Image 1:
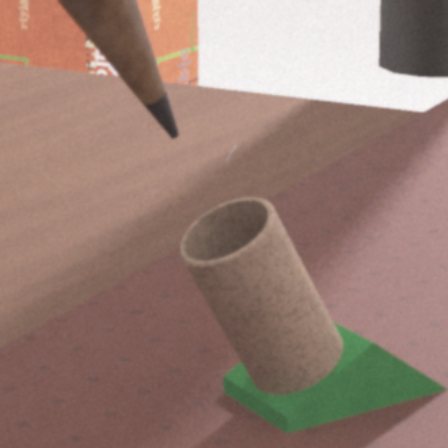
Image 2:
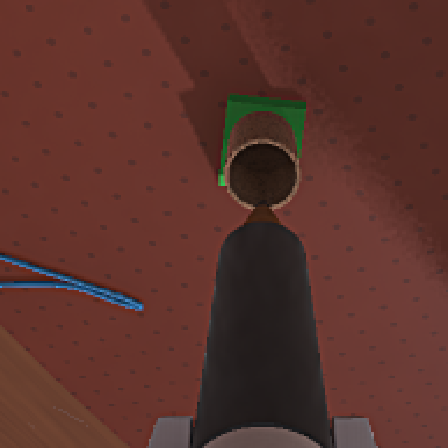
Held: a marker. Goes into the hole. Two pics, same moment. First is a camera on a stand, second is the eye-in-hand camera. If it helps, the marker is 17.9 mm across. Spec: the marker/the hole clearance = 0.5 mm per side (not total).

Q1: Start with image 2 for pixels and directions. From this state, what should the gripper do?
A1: It's lined up and straight, so push it straight in.
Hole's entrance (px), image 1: (225, 230)
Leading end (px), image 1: (175, 136)
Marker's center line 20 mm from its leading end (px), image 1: (130, 53)
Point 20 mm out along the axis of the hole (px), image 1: (184, 154)
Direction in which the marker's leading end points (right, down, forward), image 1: [0.47, 0.72, 0.51]
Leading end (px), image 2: (262, 203)
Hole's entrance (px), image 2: (262, 175)
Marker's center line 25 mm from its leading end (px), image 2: (262, 237)
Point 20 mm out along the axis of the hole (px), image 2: (262, 197)
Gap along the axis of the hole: 24 mm
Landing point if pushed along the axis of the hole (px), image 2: (262, 176)
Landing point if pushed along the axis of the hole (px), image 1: (226, 229)
